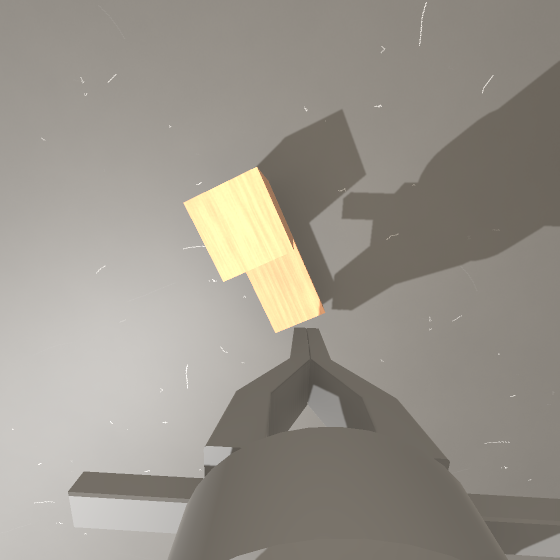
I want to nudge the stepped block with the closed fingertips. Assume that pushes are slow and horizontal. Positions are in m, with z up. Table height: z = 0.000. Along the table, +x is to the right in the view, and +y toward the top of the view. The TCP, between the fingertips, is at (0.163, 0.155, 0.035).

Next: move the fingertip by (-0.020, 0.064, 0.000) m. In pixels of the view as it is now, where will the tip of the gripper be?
(262, 213)

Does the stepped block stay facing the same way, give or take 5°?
No.

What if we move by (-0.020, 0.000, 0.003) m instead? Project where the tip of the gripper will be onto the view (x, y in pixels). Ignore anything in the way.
(263, 350)

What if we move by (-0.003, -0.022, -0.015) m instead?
(297, 372)
